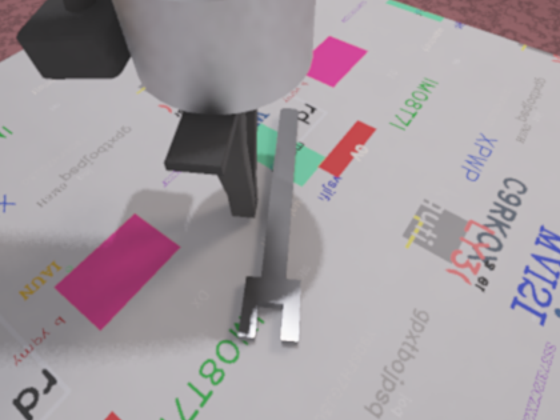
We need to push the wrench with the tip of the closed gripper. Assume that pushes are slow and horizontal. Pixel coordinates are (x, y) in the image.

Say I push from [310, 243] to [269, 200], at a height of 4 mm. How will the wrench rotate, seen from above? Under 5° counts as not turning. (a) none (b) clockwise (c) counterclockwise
a
